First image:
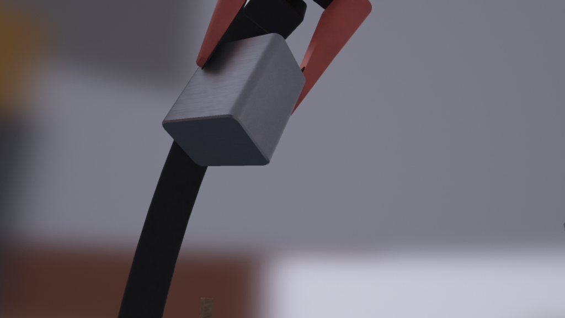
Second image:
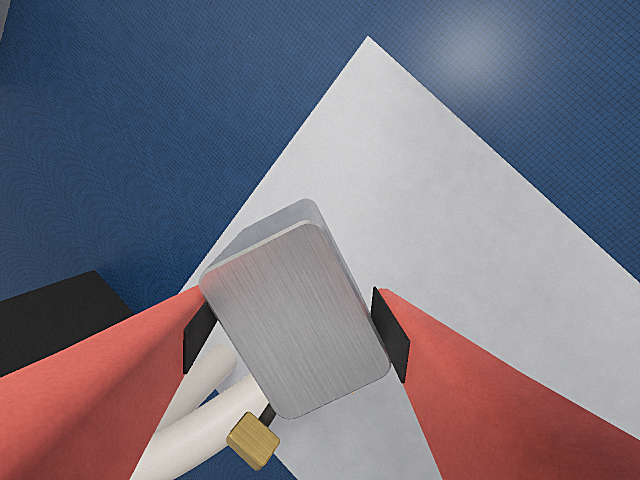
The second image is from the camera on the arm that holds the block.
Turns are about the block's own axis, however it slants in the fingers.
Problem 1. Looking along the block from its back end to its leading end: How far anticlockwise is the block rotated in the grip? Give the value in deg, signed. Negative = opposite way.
31.1

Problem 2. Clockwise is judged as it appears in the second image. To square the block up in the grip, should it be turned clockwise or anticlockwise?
clockwise

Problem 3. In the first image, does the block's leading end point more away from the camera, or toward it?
toward

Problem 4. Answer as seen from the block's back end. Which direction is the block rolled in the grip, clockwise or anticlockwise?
anticlockwise

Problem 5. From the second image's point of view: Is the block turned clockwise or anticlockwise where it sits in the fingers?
anticlockwise
